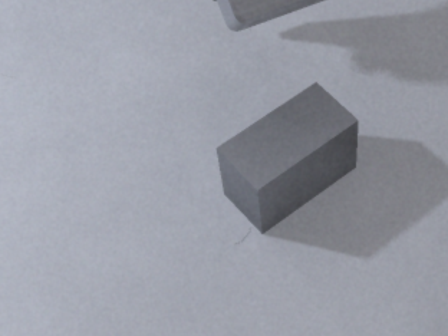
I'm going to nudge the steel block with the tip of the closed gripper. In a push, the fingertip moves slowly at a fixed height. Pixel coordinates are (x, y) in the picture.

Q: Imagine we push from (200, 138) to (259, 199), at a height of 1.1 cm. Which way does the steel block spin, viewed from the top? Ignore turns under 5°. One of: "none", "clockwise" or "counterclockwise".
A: counterclockwise
